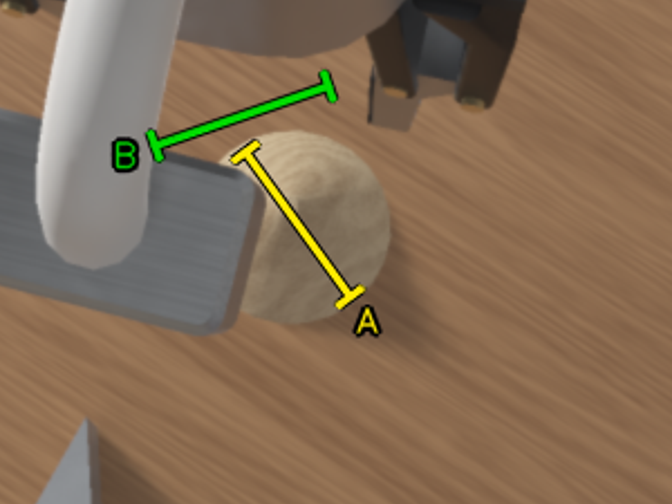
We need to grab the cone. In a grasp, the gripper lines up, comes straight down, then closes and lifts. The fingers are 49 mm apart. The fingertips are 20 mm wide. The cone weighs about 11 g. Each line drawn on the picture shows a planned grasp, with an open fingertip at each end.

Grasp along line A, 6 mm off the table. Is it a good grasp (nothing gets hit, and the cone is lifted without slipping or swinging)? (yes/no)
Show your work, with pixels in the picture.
Open fingertips: (245, 152) and (350, 296)
Way in: clear.
The fingers overlap it by 16 mm from their tips.
They meet a corner or a slope.
That's too steep for friction to hold.
Answer: no
